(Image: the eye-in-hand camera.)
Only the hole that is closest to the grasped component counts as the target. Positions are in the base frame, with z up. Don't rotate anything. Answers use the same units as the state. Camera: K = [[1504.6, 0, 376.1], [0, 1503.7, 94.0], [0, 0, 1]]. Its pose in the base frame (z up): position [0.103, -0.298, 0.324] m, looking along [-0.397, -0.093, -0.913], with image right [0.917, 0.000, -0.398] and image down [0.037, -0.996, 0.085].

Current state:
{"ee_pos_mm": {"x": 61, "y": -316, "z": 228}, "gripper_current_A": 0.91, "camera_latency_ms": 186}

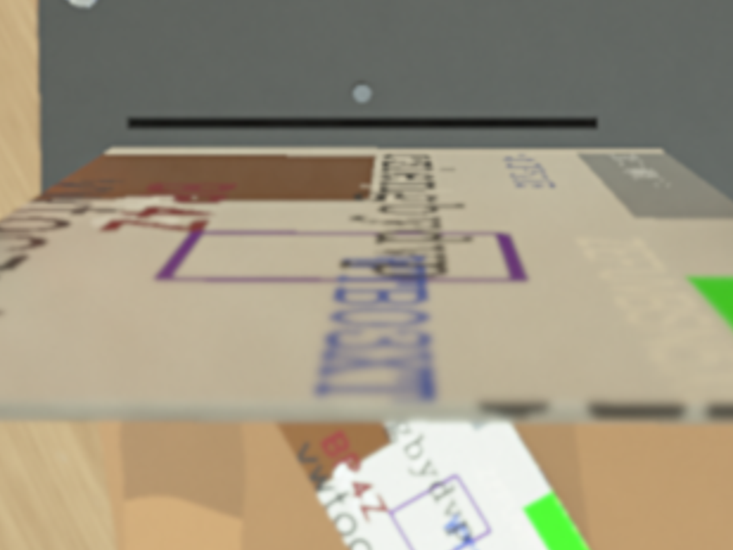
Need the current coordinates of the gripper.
{"x": 61, "y": -316, "z": 228}
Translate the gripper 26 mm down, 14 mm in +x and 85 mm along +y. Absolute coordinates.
{"x": 75, "y": -231, "z": 202}
